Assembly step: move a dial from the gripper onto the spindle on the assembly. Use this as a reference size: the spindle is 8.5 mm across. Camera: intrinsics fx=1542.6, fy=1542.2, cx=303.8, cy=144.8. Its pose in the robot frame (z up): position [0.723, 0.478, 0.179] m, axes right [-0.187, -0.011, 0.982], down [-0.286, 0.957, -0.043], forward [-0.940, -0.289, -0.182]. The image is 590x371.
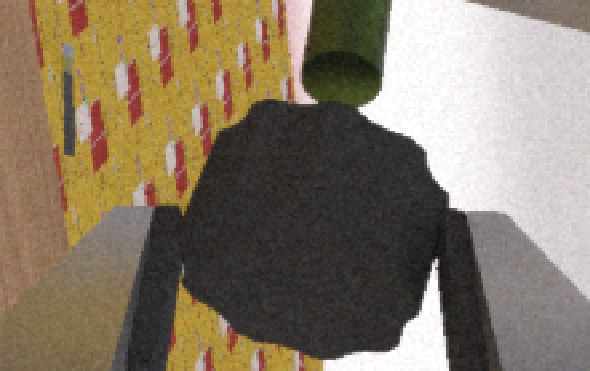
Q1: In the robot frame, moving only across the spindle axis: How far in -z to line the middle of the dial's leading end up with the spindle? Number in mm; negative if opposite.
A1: 0.0
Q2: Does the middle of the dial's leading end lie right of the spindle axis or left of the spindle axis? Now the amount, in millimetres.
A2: 0.4 mm right
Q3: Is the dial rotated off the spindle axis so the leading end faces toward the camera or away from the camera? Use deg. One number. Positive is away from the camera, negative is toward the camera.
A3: -2
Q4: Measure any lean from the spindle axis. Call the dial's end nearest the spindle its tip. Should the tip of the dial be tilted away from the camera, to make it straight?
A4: Yes
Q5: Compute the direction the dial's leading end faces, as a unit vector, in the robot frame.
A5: [-0.42, -0.89, 0.19]
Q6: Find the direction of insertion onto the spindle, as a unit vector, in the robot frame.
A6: [-0.43, -0.90, 0.03]
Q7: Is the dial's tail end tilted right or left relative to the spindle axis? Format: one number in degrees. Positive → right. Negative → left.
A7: -9
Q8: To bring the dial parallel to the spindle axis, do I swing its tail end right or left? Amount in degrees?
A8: 9° right
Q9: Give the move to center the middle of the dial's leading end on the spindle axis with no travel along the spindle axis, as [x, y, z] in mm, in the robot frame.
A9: [1.4, -0.7, 0.0]
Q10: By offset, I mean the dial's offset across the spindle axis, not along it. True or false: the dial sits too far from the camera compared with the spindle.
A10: True
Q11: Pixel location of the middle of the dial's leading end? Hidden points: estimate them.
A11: (330, 179)
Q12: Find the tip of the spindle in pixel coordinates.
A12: (341, 80)
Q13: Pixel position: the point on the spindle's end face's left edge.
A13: (300, 74)
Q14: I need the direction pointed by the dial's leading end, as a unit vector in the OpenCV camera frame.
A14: [0.27, -0.74, 0.62]
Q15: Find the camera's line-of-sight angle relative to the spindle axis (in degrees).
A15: 46
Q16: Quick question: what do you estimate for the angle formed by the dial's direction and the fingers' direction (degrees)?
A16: 27
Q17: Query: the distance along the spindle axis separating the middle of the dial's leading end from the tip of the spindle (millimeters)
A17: 12.0
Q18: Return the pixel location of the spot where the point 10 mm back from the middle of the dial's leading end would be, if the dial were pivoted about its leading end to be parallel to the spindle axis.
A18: (319, 260)
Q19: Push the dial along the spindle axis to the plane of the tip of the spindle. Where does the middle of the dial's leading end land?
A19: (343, 91)
